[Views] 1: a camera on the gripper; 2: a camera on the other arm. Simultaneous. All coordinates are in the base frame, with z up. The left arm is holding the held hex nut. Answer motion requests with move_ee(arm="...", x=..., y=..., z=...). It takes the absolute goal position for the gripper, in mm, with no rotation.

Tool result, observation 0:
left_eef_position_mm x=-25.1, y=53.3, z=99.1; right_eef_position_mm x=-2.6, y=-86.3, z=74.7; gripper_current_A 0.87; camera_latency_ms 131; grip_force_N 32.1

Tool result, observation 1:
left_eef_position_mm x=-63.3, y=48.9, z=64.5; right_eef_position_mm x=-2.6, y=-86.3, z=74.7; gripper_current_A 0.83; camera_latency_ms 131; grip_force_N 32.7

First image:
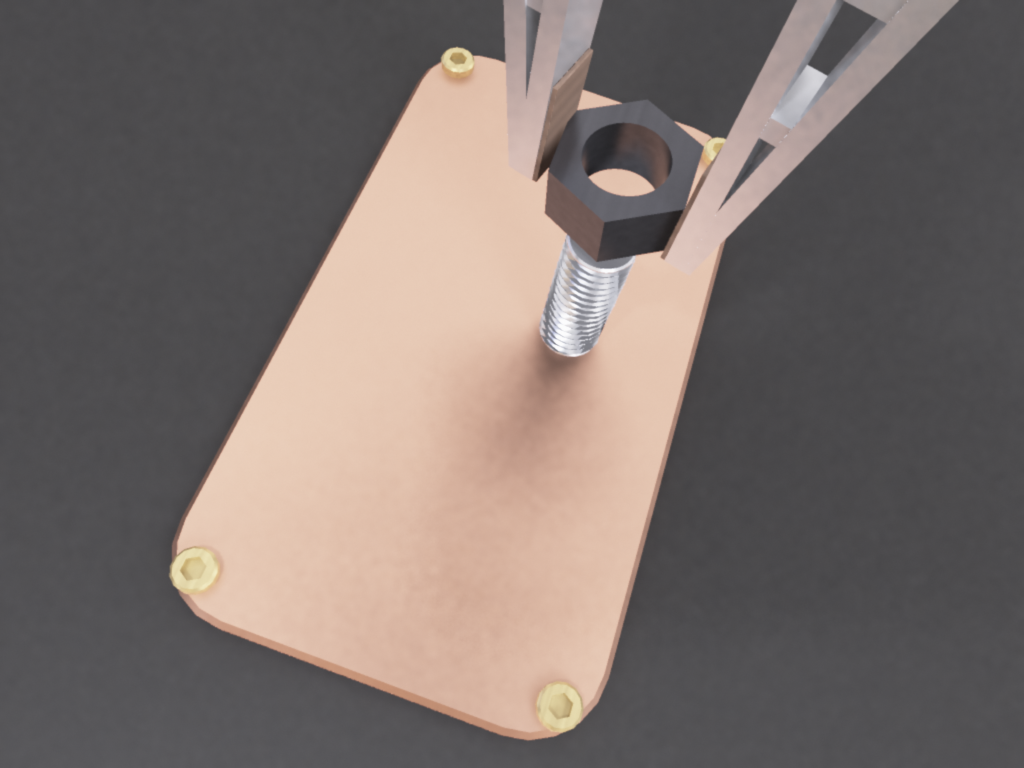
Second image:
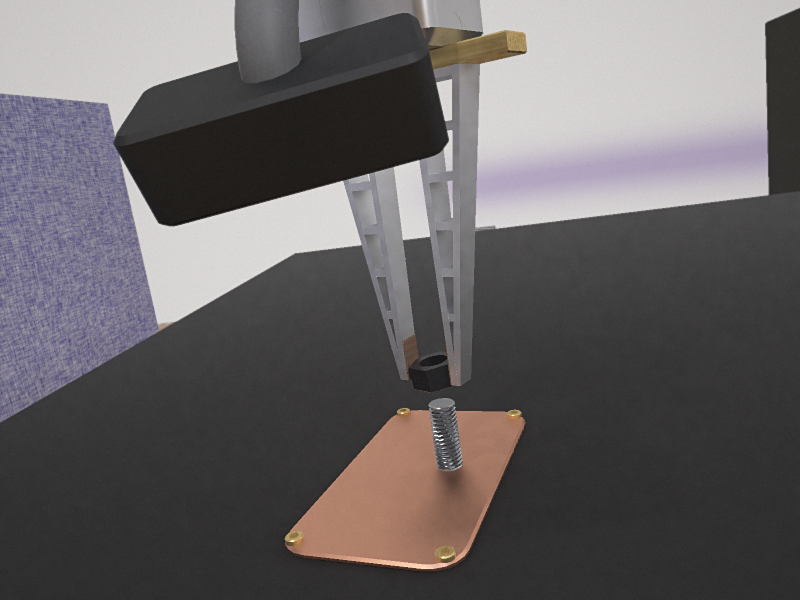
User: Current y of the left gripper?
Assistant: 48.9 mm
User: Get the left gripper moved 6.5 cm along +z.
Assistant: move_ee(arm="left", x=-63.3, y=48.9, z=129.5)
